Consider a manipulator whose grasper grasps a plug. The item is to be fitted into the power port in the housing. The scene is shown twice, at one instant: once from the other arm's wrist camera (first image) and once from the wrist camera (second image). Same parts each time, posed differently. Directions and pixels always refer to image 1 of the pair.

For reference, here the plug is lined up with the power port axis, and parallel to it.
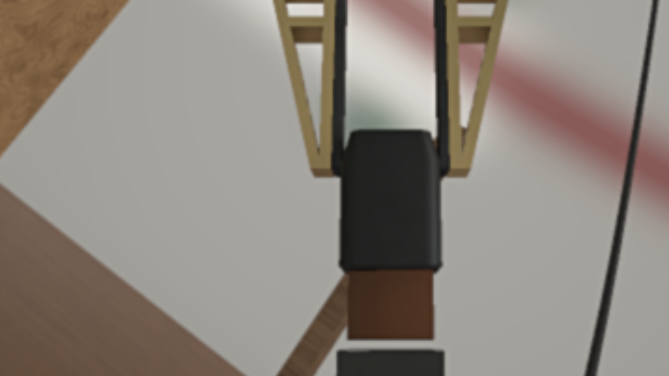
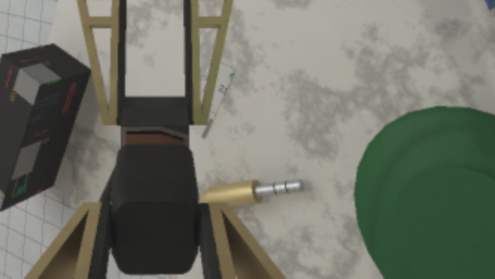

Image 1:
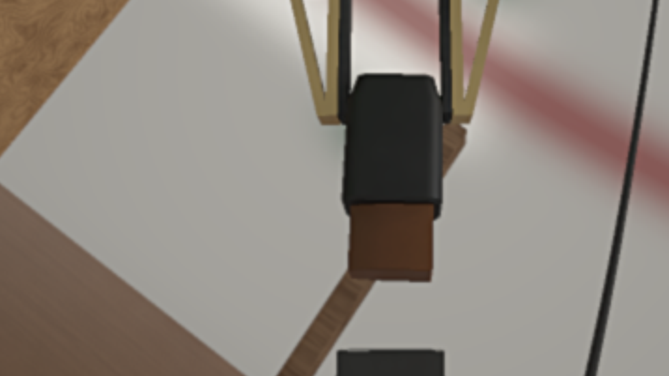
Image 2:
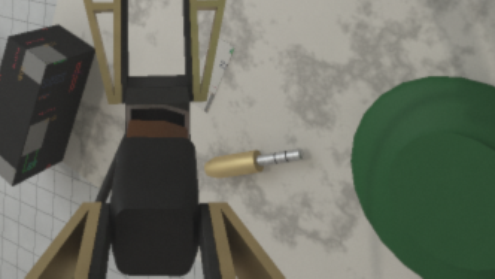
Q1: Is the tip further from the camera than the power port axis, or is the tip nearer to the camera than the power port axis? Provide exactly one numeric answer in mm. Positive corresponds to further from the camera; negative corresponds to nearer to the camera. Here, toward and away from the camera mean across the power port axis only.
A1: -2.1
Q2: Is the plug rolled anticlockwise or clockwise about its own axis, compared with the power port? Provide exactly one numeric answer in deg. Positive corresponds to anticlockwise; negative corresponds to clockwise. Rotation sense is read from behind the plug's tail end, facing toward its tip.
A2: -1

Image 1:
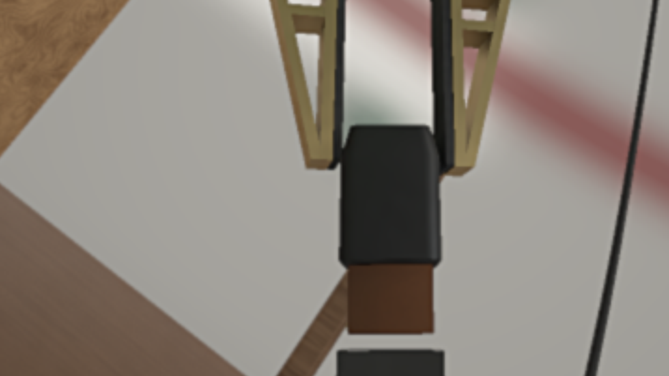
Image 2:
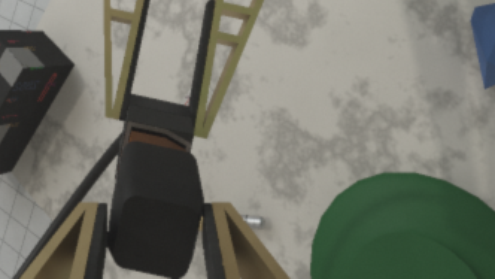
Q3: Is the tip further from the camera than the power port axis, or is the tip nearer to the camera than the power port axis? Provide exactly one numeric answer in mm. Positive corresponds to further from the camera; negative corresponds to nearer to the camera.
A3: 0.0
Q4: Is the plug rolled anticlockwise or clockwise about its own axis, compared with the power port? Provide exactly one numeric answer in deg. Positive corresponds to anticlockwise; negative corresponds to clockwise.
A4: 0

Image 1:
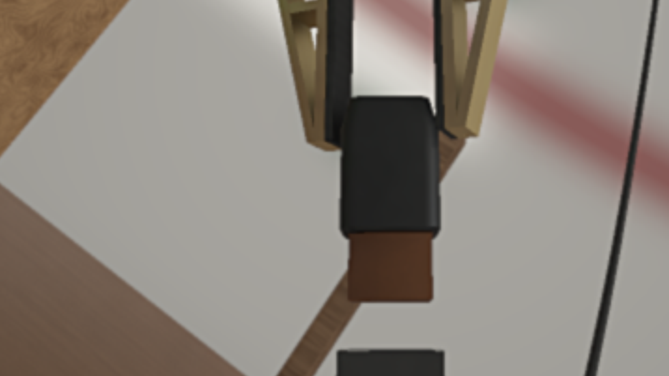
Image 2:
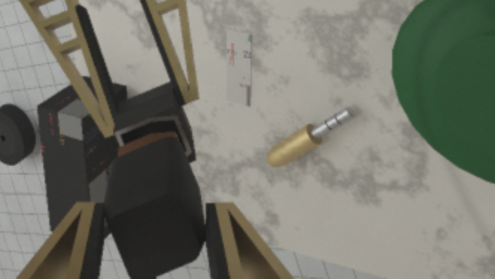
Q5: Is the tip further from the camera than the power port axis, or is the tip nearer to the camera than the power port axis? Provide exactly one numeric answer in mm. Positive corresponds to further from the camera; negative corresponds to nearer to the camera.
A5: -0.1
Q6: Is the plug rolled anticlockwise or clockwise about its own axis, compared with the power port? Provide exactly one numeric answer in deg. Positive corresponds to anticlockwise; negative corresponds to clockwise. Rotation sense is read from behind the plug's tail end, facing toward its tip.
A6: 0
